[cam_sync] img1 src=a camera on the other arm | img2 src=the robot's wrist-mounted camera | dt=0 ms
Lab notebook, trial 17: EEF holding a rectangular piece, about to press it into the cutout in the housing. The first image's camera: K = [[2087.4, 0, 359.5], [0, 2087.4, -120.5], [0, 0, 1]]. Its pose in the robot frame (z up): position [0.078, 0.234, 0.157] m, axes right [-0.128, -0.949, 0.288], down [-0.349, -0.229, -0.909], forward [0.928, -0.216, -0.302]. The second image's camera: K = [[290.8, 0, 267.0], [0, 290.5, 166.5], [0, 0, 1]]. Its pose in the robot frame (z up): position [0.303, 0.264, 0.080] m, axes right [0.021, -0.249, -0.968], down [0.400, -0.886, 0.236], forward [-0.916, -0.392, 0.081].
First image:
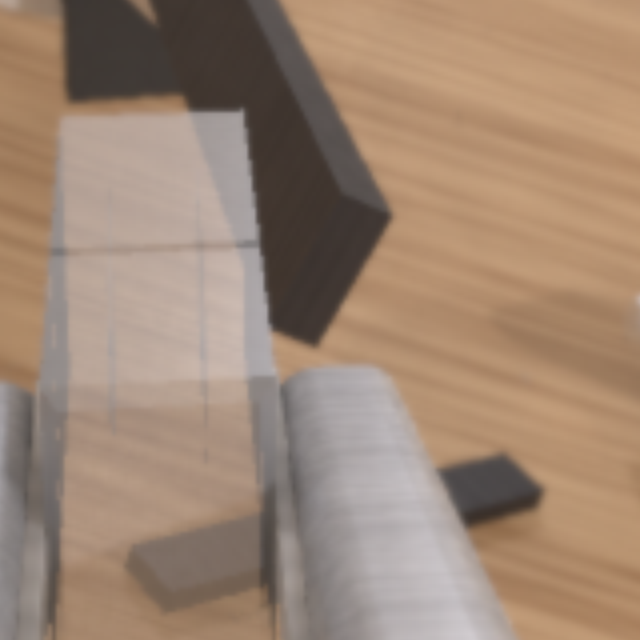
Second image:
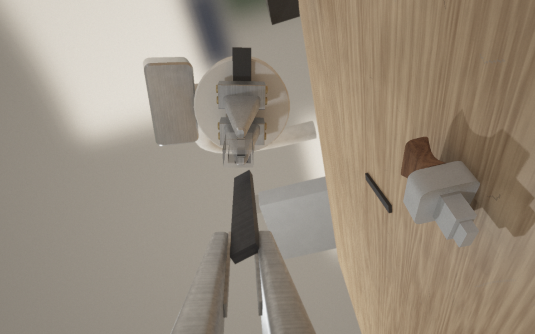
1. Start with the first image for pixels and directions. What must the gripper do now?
Swing the rectangular piece's back end 7° right, pivoting on its tip. Turn it 29° clockwise, as seen from its back end. Shift the rectangular piece 9.0 mm left and 3.3 mm toward the camera. Then push it straight in.

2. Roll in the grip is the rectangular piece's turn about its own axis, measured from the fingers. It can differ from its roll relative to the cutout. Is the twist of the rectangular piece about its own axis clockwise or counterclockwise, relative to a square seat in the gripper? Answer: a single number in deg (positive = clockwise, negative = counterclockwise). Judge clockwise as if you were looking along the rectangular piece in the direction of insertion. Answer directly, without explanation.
-29
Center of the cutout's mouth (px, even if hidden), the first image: (154, 242)
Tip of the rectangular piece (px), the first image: (329, 272)
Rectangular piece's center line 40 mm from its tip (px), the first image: (216, 13)
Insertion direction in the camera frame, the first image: [0.10, 0.30, -0.95]
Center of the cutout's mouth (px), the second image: (238, 158)
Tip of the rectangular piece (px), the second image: (243, 176)
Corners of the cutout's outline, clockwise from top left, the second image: (227, 154), (248, 154), (248, 162), (228, 162)
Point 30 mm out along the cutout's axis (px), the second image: (236, 189)
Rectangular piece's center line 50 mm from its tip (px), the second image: (244, 229)
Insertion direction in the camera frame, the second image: [-0.07, -0.42, 0.90]
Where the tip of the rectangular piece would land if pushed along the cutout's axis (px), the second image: (243, 175)
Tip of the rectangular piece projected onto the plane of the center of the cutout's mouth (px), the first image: (330, 277)

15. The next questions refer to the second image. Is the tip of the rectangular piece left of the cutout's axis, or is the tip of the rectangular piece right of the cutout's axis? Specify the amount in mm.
Right, 2.8 mm

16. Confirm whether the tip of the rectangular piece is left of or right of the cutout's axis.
Right
